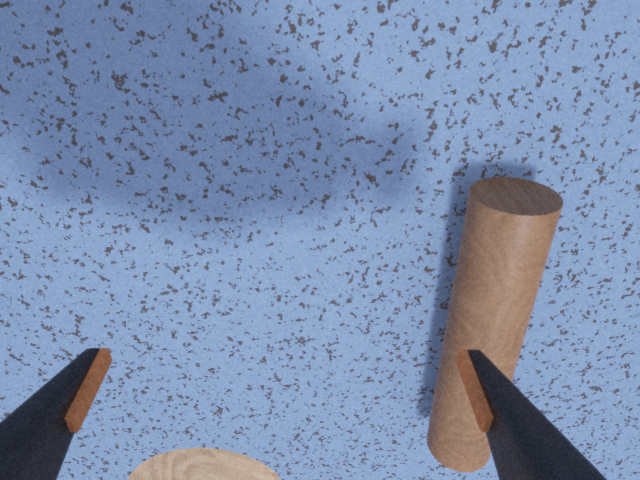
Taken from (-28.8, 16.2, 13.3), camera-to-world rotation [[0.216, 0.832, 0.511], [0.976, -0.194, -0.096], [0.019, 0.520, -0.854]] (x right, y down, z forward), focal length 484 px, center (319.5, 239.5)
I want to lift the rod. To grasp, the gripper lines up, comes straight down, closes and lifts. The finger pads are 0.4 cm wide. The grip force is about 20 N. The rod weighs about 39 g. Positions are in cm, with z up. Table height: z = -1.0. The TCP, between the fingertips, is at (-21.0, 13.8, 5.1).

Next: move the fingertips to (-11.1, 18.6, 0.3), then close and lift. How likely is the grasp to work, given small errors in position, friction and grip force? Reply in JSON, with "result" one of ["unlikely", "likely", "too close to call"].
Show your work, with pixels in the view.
Open fingertips: (366, 420) and (558, 420)
Their height above the table: 1.3 cm
Way in: clear.
The fingers overlap it by 1.4 cm from their tips.
Width at the pads: 2.6 cm
Once gripped, the pads press on it head-on.
Weight: about 39 g
Center of mass: (481, 340), 4.5 cm horizontally from the middle of where it's gripped
The pads can hold that.
Answer: {"result": "likely"}

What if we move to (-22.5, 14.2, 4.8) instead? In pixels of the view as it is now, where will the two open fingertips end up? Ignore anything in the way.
(101, 290) and (464, 293)

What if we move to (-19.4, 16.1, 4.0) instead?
(233, 354) and (536, 355)
